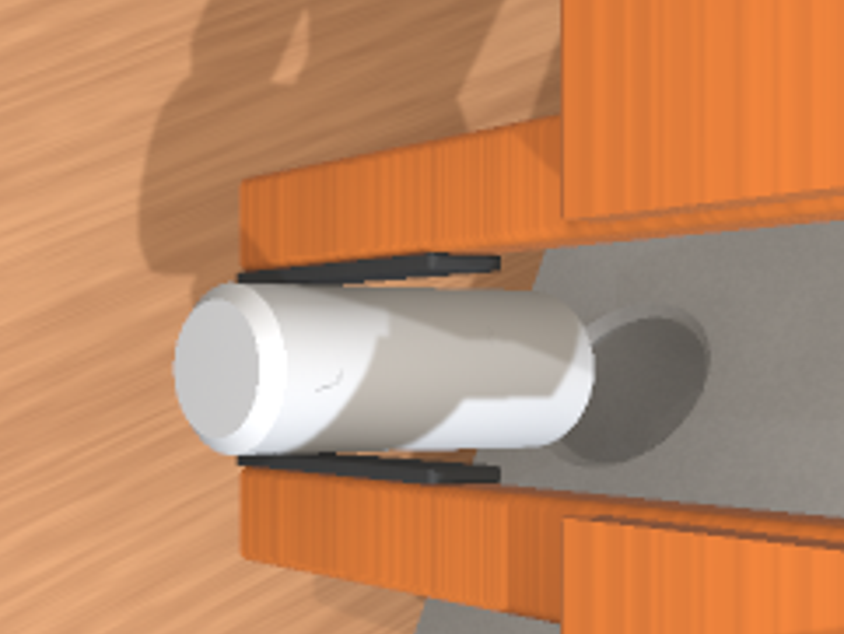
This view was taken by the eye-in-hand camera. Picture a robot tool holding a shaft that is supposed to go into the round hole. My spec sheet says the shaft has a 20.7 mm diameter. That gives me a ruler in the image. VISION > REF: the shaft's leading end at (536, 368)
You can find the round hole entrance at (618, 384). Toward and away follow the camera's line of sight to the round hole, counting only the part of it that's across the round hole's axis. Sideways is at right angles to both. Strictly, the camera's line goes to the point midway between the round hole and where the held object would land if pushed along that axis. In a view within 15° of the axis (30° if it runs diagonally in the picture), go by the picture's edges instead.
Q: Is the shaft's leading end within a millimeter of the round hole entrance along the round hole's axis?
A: No
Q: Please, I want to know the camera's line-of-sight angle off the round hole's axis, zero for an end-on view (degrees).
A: 47°
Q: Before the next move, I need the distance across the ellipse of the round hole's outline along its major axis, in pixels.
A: 171 px
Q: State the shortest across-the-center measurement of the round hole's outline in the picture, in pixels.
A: 120 px
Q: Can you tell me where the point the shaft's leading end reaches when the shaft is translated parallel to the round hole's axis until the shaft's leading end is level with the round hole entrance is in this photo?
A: (601, 410)
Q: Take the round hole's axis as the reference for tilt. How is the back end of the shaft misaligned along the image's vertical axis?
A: Tilted down
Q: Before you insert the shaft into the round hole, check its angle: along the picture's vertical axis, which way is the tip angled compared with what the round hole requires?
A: Up
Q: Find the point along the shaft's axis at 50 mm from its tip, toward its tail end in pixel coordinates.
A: (219, 368)
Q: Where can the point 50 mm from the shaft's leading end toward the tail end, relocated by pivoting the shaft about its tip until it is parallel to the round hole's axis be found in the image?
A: (252, 186)
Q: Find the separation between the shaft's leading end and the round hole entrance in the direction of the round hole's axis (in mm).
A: 12.6 mm
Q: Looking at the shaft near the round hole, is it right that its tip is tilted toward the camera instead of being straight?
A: No
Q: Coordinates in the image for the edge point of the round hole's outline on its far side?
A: (569, 353)
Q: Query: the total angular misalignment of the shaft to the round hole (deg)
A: 26°
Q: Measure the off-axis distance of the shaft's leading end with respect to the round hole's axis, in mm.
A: 4.1 mm
